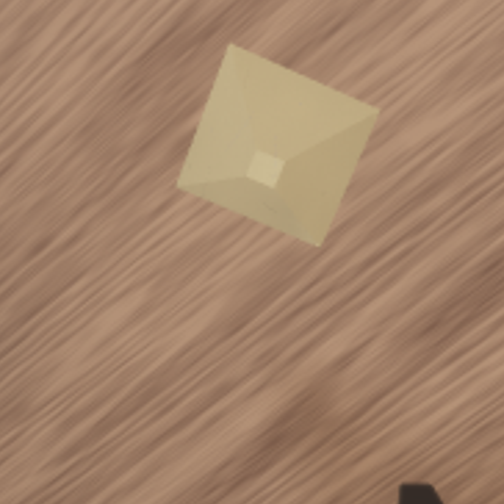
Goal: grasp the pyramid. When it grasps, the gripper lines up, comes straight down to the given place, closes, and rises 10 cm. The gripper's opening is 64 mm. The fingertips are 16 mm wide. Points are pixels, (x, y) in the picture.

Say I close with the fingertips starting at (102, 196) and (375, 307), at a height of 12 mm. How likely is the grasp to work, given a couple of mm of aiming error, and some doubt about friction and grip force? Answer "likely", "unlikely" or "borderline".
unlikely
